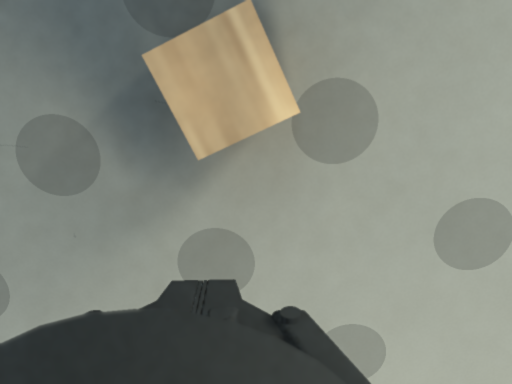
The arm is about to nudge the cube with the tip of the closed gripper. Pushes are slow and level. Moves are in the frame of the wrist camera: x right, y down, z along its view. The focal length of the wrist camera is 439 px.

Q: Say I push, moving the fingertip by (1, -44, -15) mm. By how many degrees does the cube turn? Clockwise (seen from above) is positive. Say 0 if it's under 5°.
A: 20

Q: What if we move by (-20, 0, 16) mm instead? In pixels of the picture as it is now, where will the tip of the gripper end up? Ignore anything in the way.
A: (144, 285)

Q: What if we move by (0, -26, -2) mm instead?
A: (203, 200)

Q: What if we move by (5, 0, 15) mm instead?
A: (227, 287)

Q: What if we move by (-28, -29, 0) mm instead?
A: (97, 190)
